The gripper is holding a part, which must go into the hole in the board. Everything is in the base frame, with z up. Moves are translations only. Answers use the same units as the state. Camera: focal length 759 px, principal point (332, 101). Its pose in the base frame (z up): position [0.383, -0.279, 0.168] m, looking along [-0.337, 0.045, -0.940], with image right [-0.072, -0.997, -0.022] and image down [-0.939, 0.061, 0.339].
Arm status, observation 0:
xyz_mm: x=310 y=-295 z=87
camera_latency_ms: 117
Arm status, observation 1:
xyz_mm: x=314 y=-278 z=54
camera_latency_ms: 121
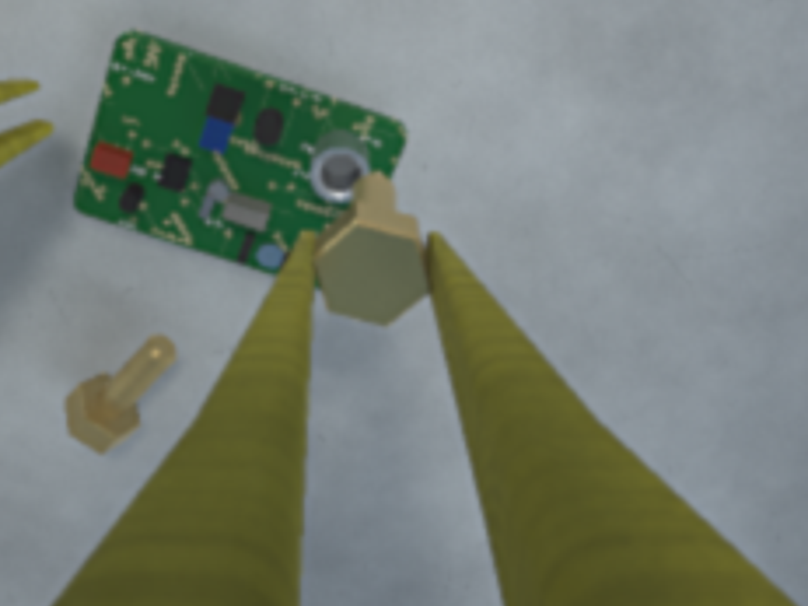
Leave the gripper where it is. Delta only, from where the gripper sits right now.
x=0 y=0 z=0
